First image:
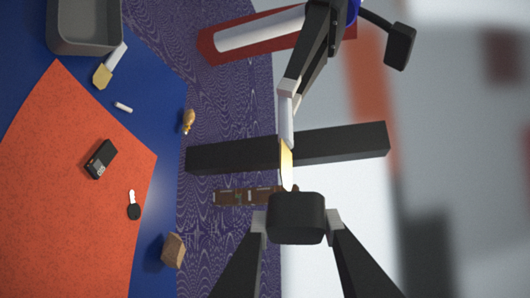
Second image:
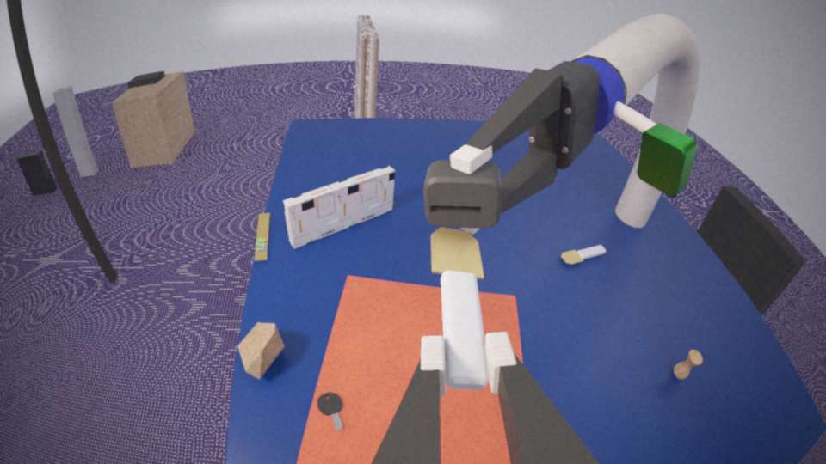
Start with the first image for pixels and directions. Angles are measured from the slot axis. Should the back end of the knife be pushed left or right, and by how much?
Right, 2.8°
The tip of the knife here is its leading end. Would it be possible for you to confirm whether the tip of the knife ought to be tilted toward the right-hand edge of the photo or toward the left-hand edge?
It ought to be tilted toward the left-hand edge.
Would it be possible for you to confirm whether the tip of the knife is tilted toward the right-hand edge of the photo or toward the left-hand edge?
It is tilted toward the right-hand edge.
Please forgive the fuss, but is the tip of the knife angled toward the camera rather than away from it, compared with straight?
No
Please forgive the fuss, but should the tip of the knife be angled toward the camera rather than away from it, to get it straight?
Yes
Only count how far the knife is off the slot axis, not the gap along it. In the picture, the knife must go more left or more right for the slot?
More right
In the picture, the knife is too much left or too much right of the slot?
Too much left
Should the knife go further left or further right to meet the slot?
right
